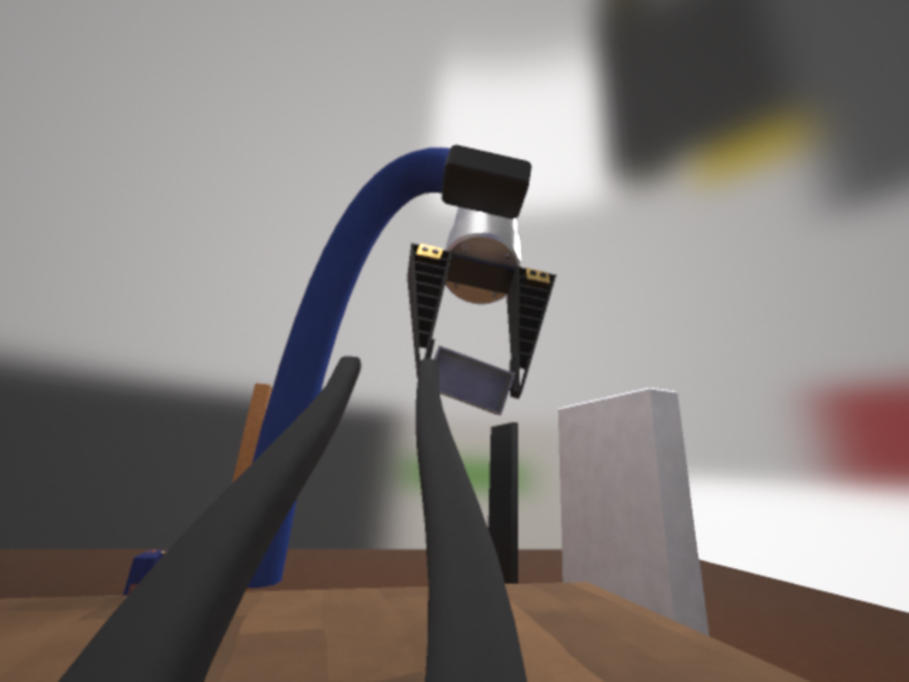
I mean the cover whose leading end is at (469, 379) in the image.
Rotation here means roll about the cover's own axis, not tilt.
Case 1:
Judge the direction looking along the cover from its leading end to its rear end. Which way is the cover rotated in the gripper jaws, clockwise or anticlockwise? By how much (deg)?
9 degrees clockwise
